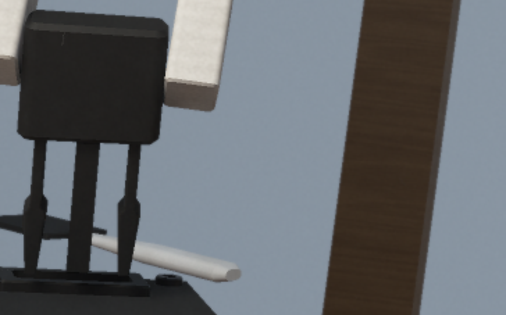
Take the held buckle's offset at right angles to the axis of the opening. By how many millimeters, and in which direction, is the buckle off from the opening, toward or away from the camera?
7.1 mm toward the camera
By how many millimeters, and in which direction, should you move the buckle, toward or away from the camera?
7.1 mm away from the camera
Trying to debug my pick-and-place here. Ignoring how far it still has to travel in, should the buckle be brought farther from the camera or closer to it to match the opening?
Farther
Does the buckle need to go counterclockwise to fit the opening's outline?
Yes
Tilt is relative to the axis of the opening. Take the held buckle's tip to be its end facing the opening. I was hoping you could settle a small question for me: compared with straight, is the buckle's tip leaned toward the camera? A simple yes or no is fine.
No
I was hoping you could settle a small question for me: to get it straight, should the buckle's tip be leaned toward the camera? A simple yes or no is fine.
Yes
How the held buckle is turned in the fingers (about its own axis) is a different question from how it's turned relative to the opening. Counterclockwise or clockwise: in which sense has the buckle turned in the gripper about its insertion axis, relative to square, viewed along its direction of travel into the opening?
Counterclockwise
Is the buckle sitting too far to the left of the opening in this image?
No
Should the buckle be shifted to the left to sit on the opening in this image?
Yes
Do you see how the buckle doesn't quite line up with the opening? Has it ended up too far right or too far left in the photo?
It's ended up too far right.
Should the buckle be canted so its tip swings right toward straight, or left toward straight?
Left
